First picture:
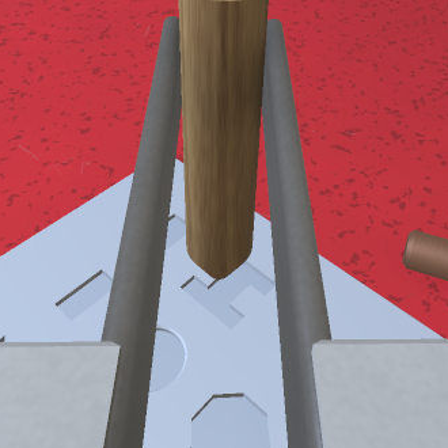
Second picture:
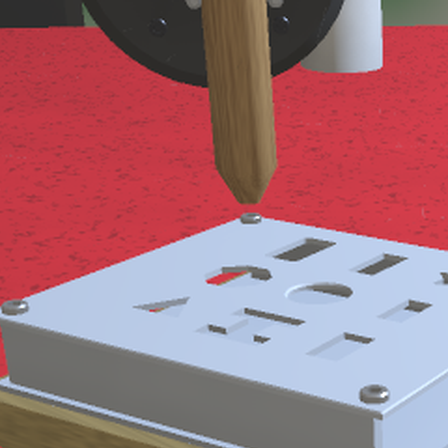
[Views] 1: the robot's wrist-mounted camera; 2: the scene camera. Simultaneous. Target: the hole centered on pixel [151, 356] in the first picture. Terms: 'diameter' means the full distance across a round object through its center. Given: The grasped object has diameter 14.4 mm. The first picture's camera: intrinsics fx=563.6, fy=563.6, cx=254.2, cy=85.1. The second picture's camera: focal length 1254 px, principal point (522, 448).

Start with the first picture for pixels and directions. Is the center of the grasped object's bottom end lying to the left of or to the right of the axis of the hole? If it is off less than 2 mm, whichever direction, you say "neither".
right

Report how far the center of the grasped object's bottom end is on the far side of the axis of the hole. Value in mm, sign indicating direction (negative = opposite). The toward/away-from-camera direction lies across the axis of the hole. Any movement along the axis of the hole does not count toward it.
4

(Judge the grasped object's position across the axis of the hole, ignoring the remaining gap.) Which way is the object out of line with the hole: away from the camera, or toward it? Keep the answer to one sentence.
It is out of line away from the camera.

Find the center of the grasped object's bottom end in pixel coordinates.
(219, 269)

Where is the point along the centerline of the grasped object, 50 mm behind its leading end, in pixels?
(222, 87)

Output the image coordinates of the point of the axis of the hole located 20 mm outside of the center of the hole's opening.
(146, 306)

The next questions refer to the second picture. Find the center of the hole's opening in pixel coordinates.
(318, 292)

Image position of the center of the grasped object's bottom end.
(249, 201)

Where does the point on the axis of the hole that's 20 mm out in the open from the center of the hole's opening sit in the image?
(314, 216)

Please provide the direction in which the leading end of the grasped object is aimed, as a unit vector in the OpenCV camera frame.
[-0.02, 0.90, 0.44]

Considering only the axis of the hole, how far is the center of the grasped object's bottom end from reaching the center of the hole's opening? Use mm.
26 mm

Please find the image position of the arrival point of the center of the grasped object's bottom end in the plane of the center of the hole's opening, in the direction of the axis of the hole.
(257, 304)

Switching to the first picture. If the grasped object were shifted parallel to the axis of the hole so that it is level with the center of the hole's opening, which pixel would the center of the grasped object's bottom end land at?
(217, 336)

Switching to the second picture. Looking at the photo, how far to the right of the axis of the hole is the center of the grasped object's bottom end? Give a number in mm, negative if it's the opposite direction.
-16

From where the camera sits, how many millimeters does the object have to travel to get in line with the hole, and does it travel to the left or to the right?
16 mm, to the right
